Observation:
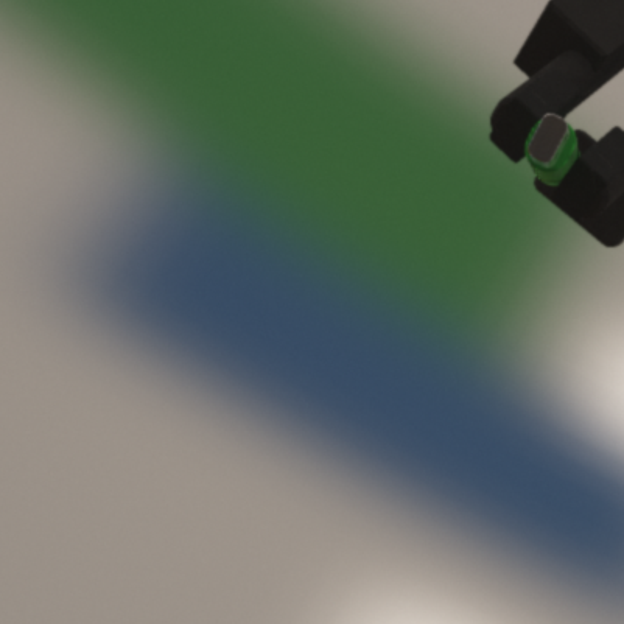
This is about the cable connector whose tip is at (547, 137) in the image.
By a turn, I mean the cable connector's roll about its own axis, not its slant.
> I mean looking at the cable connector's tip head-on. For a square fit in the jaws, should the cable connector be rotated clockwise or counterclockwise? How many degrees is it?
Clockwise, 16 degrees
